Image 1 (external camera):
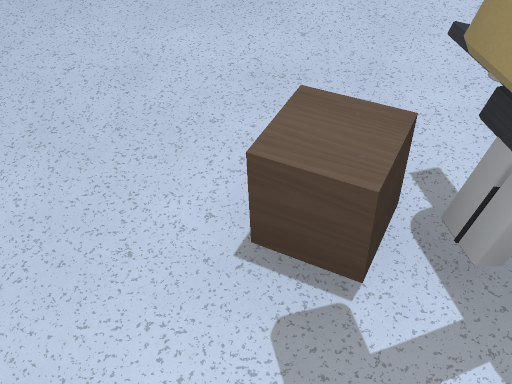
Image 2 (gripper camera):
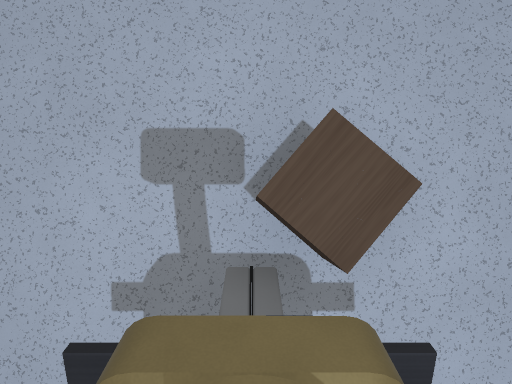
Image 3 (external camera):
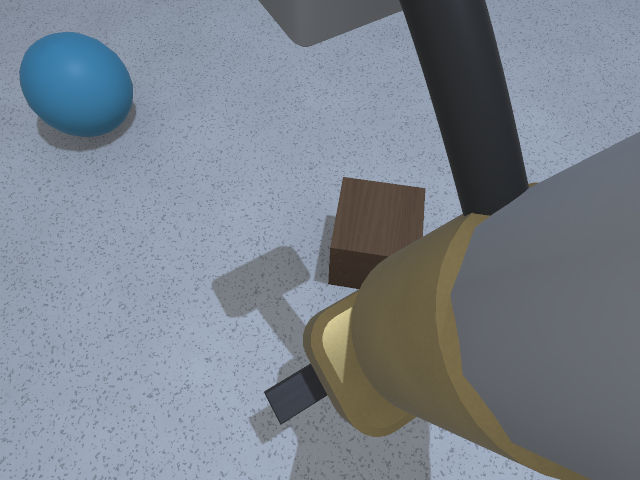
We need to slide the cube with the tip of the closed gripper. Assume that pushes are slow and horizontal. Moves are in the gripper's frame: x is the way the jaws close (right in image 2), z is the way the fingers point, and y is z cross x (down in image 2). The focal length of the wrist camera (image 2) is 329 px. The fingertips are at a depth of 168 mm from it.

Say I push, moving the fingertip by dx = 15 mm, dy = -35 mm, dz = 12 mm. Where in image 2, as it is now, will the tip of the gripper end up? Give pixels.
(281, 206)

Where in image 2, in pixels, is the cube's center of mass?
(326, 193)

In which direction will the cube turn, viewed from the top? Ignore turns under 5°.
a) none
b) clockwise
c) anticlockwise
b

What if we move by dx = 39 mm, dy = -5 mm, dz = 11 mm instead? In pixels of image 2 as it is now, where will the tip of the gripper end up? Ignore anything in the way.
(323, 260)

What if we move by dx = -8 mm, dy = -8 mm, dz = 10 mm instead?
(237, 256)
